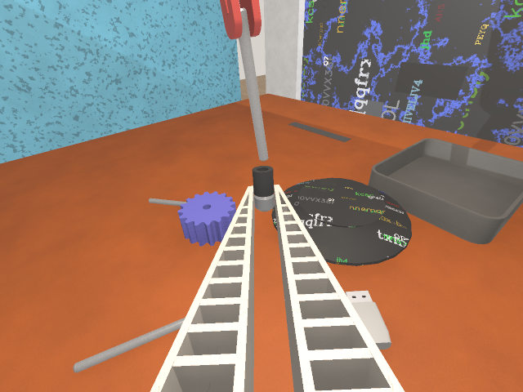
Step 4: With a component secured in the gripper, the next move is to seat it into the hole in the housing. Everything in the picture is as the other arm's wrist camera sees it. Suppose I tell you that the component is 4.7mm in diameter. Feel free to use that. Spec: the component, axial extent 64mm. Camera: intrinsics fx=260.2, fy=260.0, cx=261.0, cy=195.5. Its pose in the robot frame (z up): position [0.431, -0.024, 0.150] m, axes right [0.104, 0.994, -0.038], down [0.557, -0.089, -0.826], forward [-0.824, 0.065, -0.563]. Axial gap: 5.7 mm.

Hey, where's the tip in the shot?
(264, 159)
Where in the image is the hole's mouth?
(262, 168)
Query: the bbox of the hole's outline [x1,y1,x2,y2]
[256, 167, 268, 170]
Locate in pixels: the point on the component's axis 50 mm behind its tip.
(246, 51)
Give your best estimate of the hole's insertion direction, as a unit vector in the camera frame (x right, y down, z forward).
[0.05, 0.91, 0.42]
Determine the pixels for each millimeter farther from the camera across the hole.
0.6
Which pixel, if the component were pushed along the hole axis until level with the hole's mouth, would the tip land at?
(264, 170)
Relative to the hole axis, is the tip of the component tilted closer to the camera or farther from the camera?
Farther
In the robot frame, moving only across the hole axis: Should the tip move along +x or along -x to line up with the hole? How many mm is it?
-x, 2.1 mm
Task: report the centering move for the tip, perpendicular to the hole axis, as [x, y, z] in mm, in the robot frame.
[-2.1, -0.8, -0.3]
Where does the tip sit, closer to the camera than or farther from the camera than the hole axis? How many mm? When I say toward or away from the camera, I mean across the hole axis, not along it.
Closer, 2.0 mm
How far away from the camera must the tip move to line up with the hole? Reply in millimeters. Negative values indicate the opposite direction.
2.0
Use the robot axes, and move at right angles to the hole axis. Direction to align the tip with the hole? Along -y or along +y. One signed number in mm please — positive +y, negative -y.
-0.8
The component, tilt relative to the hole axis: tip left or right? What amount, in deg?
Right, 6°
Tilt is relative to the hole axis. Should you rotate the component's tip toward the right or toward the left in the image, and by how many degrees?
Toward the left, 6°
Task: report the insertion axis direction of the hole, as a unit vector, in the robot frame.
[0.17, 0.00, -0.99]
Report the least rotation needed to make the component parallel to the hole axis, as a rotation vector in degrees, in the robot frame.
[-6, -11, -1]
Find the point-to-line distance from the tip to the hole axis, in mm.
2.3 mm
